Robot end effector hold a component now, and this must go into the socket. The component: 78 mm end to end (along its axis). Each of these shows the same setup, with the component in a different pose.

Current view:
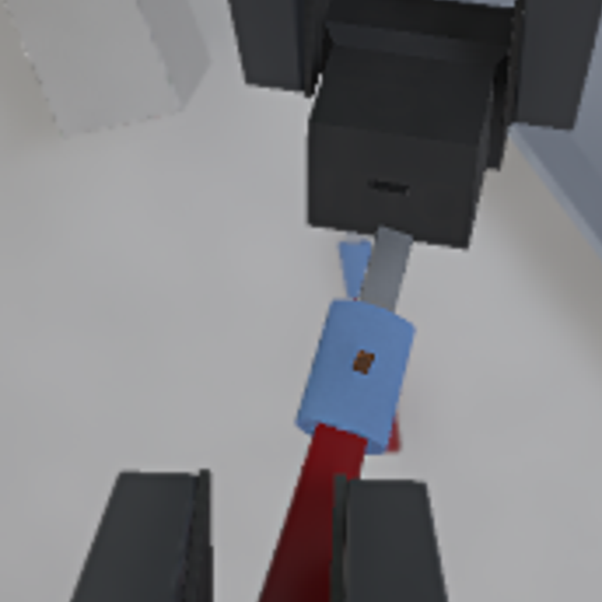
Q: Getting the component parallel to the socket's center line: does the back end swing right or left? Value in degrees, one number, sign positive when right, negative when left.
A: 0
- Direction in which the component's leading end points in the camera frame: [0.21, -0.66, 0.72]

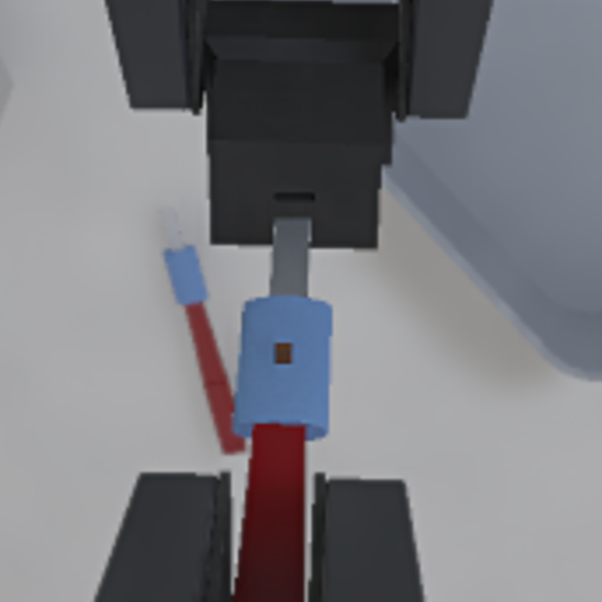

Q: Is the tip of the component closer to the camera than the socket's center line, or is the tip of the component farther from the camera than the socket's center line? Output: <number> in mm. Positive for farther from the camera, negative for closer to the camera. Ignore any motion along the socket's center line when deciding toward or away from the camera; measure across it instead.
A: 0.0

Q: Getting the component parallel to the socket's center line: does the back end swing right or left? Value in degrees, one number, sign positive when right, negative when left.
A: 0
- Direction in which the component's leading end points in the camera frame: [0.03, -0.69, 0.73]

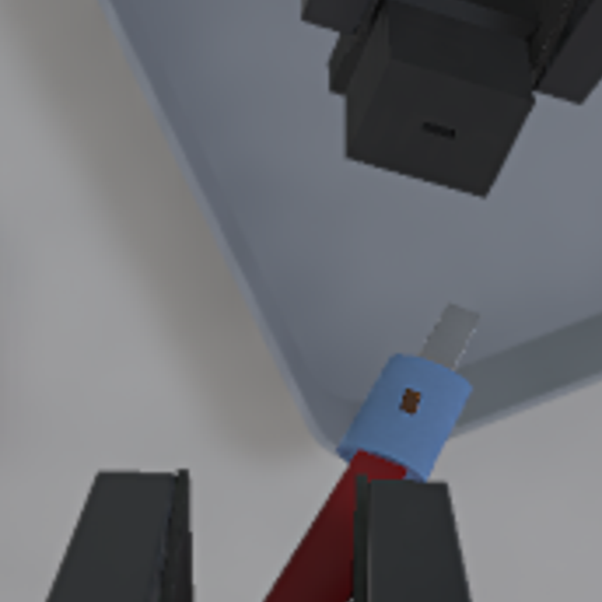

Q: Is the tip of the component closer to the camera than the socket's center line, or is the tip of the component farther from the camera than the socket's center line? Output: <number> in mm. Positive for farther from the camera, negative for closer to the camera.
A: +3.0

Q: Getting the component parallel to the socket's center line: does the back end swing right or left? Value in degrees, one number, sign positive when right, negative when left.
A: +19
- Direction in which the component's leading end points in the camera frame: [0.33, -0.47, 0.82]

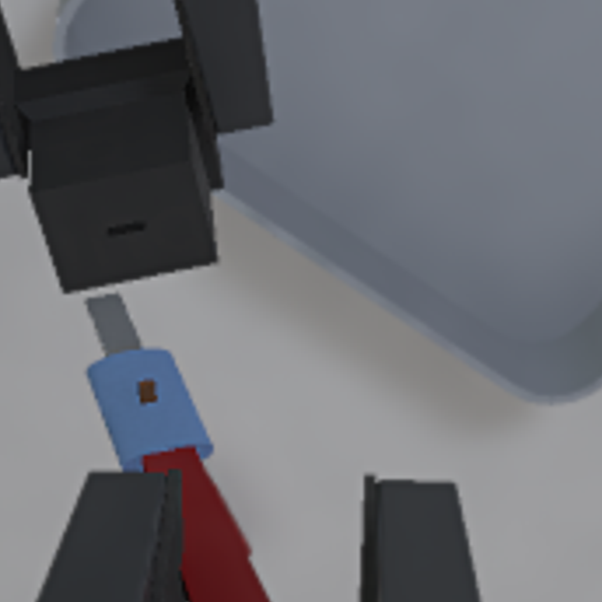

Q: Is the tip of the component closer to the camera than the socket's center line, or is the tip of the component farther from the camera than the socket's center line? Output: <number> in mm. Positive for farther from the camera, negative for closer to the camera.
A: -0.3

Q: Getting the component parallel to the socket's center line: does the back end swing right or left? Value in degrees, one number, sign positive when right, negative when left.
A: -11
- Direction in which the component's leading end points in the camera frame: [-0.31, -0.50, 0.81]

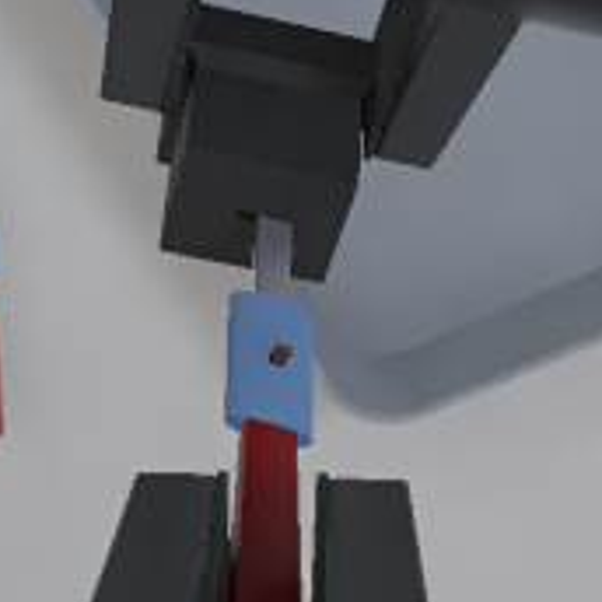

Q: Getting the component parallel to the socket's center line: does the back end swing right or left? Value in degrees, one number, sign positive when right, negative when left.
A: -2
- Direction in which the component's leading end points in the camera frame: [0.00, -0.69, 0.73]

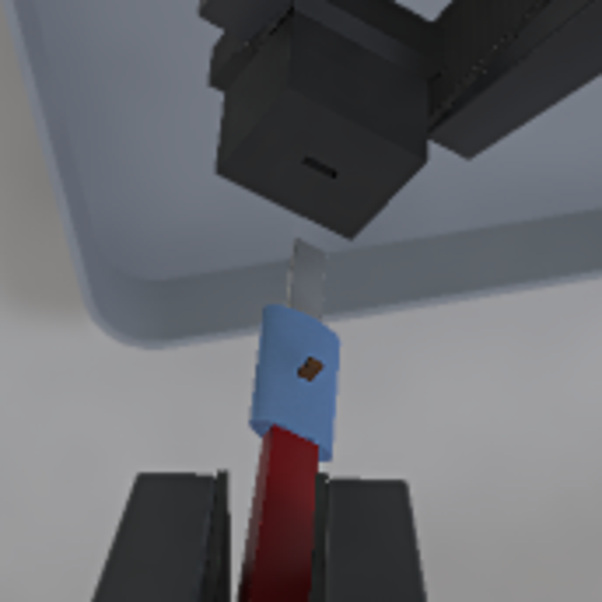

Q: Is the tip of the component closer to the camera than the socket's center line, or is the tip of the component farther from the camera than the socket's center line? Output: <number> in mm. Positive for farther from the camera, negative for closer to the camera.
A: +1.3

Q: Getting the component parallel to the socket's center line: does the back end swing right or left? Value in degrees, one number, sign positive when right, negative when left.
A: +1
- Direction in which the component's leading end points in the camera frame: [0.06, -0.63, 0.78]
